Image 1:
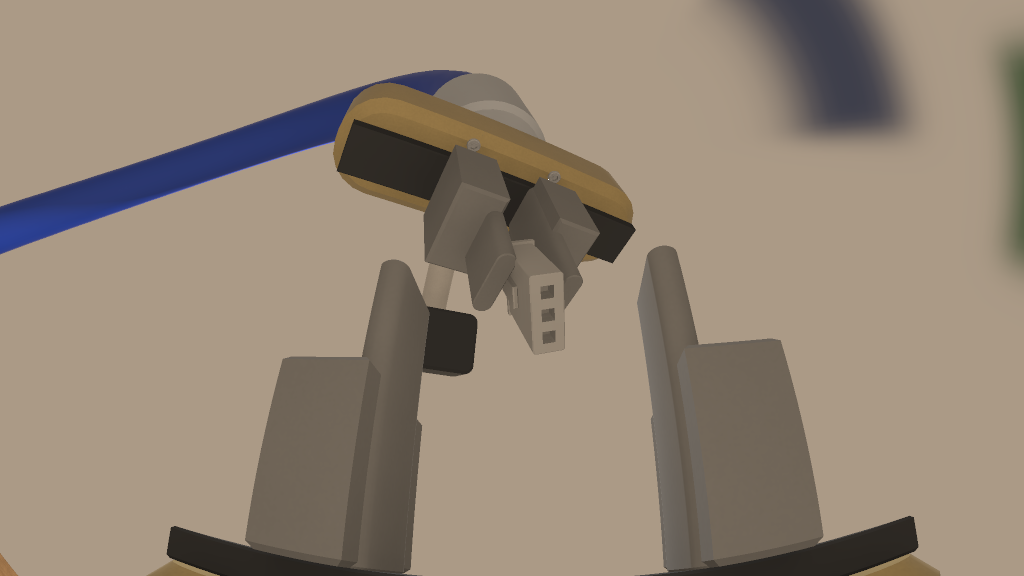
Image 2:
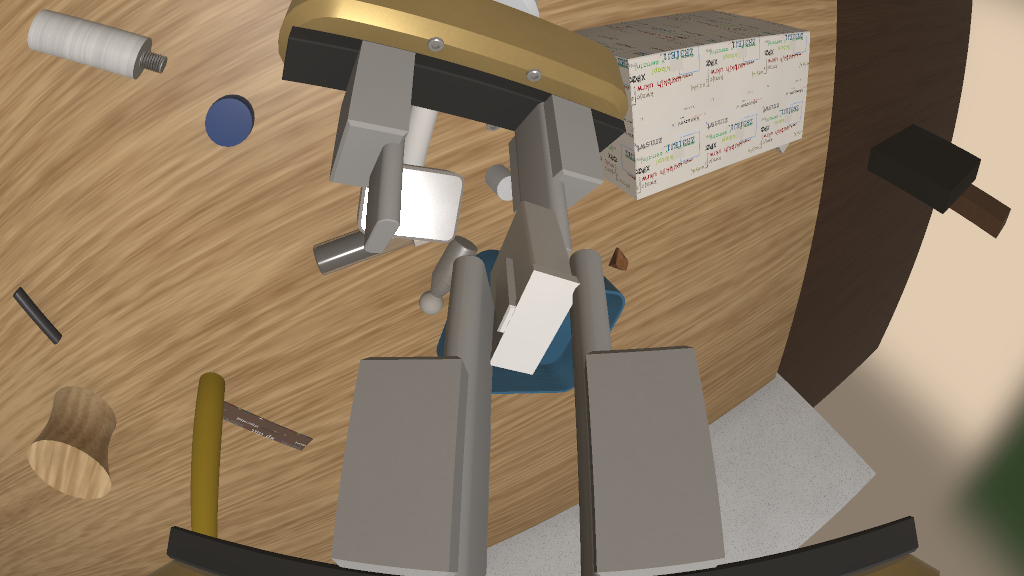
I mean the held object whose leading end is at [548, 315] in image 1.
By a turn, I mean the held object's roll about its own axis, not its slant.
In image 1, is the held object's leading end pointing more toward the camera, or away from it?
toward
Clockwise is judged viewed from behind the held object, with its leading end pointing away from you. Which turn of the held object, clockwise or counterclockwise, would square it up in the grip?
counterclockwise
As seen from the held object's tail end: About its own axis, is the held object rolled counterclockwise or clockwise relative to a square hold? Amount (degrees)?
clockwise, 26°
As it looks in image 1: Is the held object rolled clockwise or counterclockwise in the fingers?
counterclockwise
